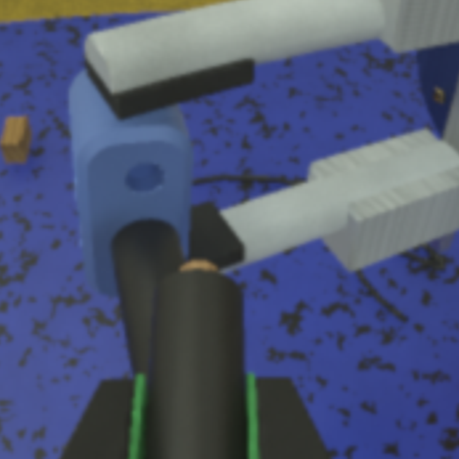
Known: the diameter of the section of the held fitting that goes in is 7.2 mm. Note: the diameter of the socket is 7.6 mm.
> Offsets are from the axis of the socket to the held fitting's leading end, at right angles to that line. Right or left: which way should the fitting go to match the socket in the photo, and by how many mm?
Left, 5.3 mm
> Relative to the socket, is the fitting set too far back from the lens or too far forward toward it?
Too far back from the lens, 1.6 mm.
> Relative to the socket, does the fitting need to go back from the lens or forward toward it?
Forward toward the lens, 1.6 mm.
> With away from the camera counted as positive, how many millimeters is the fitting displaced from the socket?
1.6 mm
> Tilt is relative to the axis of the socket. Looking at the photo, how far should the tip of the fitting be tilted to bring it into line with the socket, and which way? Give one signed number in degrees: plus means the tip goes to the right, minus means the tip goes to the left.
-13°
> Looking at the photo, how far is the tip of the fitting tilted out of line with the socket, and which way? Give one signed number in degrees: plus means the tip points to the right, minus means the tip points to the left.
13°
